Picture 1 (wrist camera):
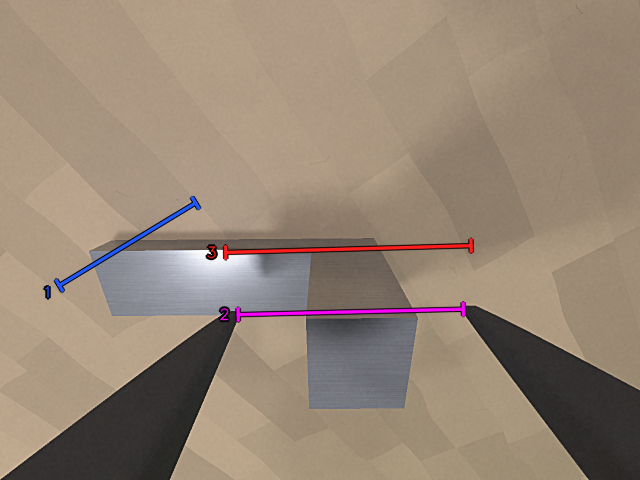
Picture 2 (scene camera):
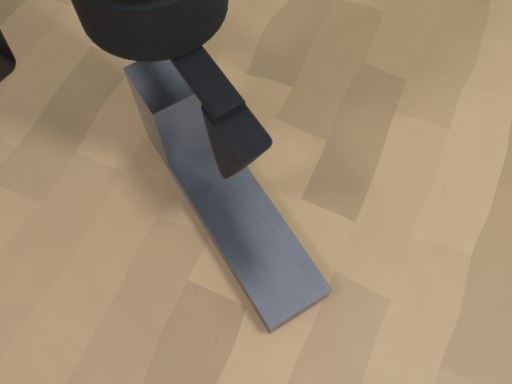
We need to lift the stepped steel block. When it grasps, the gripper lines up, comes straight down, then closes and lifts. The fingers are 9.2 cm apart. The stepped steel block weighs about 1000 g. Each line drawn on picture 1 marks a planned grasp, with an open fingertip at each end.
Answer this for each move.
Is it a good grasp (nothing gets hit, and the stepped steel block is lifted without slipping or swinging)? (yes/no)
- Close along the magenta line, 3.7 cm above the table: yes
